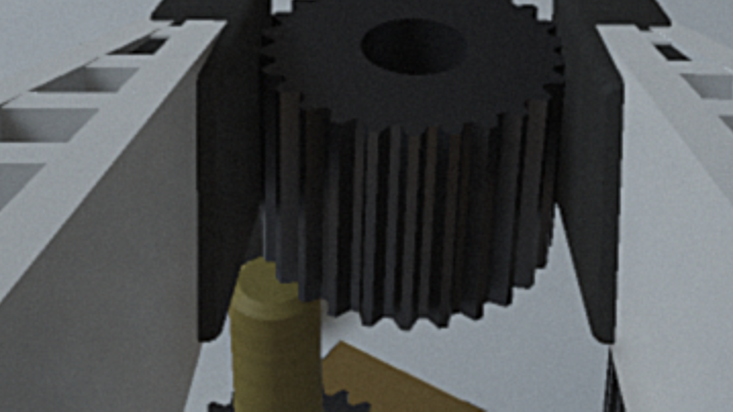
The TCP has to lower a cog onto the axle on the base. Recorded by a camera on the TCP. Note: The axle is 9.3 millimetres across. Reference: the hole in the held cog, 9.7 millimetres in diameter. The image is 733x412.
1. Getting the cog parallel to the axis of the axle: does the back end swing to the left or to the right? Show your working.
Leading end at [406, 228]
20 mm back along its center line: [414, 47]
If it were straight, that would be at [408, 50]
The difference has a component of 6.2 px to the right
At about 11.25 px/mm, that's 6.2 / 11.25 = 0.6 mm
Its back end leans asin(0.6 / 20) = 2° that way, so its leading end points to the left
So: left
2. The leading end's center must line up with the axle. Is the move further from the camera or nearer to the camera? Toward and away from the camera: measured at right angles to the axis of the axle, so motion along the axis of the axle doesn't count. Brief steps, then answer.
Leading end at [406, 228], axle at [274, 278]
Gap along the axis ≈ 10.6 mm
Pushed straight on, it lands at [405, 313]
Its miss has a component of 39.8 px nearer to the camera
Scale that way ≈ 7.09 px/mm
Offset = 39.8 / 7.09 = 5.6 mm
So: further
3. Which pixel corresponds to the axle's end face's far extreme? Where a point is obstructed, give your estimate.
[275, 254]
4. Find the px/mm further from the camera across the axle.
6.9
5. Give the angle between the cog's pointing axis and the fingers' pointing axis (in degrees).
73
